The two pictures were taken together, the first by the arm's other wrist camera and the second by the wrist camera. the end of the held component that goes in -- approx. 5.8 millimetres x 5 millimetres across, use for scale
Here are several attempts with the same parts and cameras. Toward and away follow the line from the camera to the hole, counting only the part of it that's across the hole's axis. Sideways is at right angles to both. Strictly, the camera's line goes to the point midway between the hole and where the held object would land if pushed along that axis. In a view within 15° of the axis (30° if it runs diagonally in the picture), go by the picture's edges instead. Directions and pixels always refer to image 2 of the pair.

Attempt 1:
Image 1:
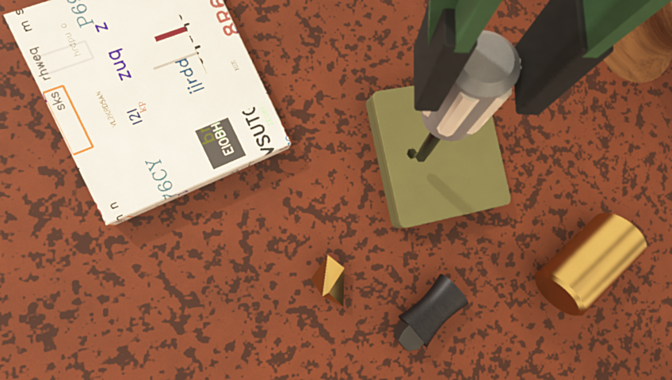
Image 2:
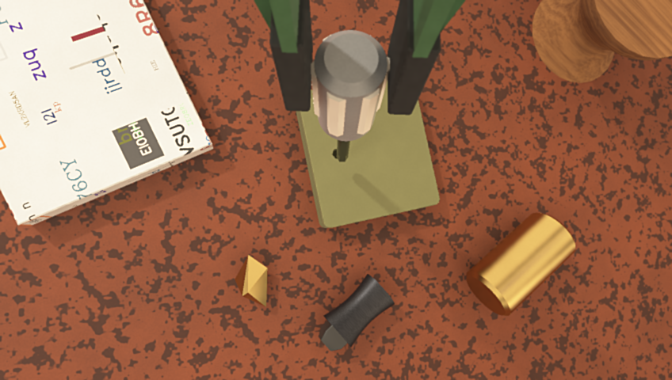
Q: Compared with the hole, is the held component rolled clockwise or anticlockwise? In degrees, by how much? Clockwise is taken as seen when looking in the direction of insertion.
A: 15° clockwise
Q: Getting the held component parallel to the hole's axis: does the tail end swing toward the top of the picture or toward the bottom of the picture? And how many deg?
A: 8° down
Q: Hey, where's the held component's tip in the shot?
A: [342, 157]
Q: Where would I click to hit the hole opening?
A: [337, 153]

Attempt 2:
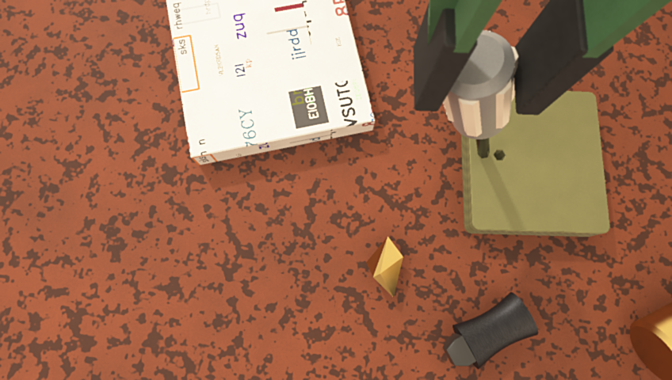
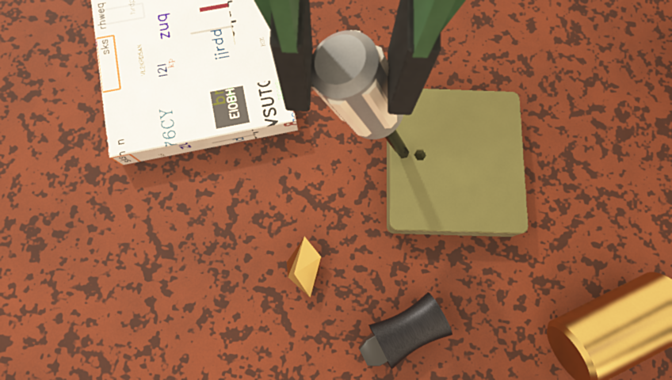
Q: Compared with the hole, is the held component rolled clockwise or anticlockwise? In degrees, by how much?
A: 8° anticlockwise
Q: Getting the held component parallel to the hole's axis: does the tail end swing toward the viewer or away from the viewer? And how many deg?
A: 11° away
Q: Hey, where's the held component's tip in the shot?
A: [403, 153]
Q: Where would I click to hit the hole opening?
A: [420, 154]

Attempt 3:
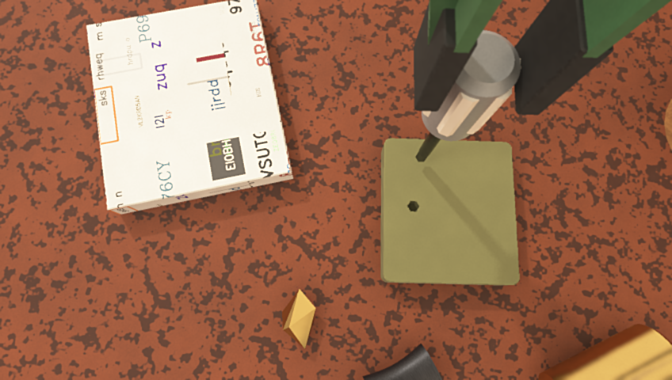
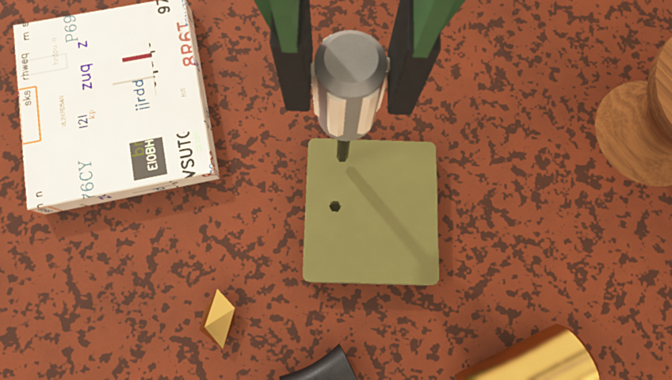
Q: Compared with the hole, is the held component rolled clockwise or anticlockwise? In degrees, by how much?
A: 0°
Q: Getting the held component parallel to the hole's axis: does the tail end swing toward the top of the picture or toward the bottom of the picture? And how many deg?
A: 0°
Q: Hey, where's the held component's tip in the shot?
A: [342, 157]
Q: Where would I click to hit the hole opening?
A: [335, 206]

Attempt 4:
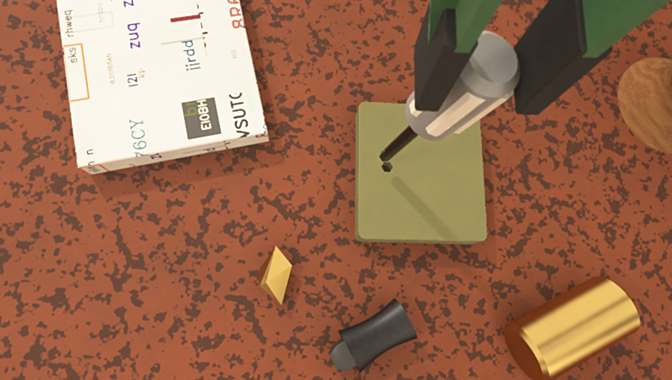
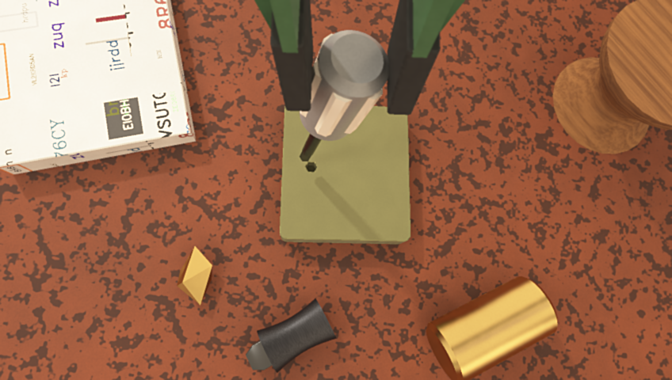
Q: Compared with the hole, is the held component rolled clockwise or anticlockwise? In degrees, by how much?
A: 5° anticlockwise
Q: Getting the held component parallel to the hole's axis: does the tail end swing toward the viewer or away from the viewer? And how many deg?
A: 1° toward
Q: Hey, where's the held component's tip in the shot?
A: [304, 156]
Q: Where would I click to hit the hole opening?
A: [311, 166]

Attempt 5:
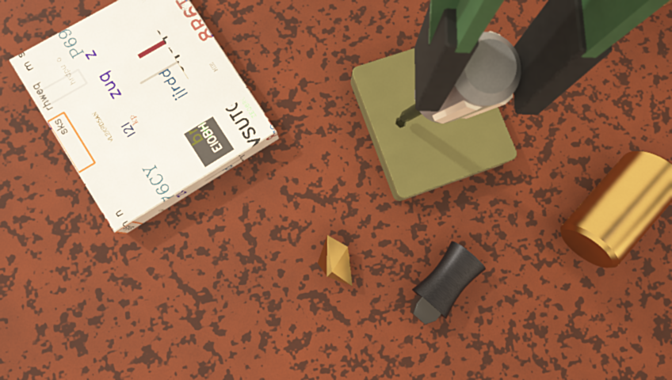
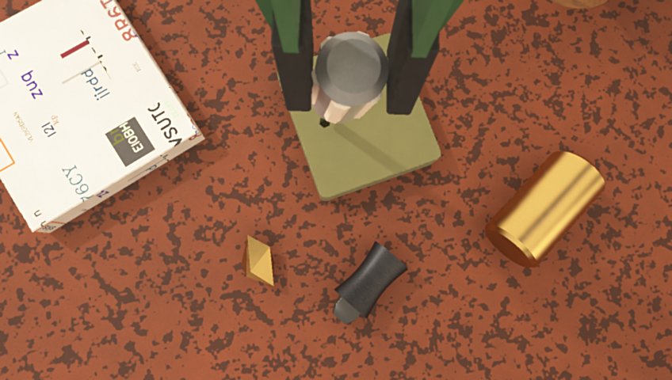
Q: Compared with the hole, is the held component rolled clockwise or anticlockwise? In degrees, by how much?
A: 14° clockwise
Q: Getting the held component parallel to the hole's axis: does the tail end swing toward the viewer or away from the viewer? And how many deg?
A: 9° away
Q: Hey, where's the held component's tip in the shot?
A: [326, 116]
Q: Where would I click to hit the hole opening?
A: [324, 122]

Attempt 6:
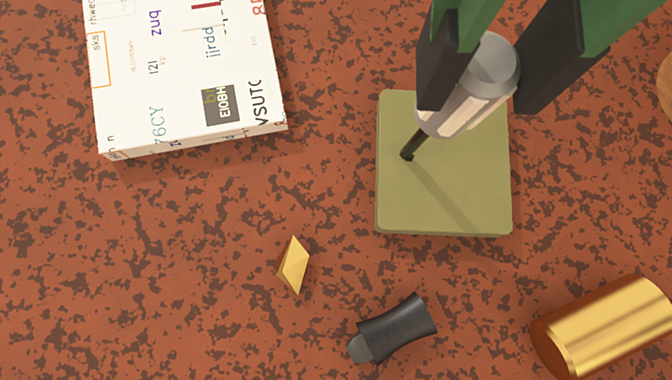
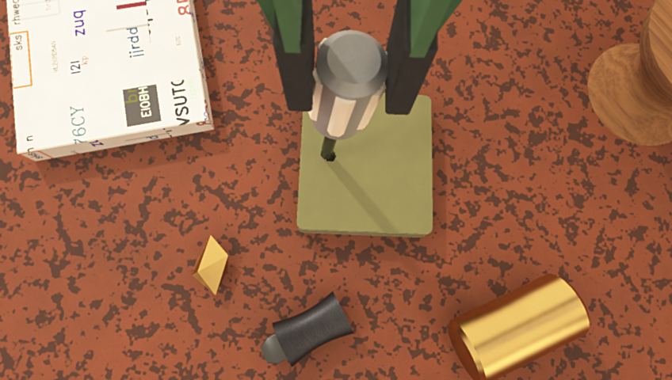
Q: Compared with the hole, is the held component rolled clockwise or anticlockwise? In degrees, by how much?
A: 15° anticlockwise
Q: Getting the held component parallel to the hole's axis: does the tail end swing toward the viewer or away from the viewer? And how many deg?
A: 0°
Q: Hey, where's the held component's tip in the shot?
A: [325, 154]
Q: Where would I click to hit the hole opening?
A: [330, 156]
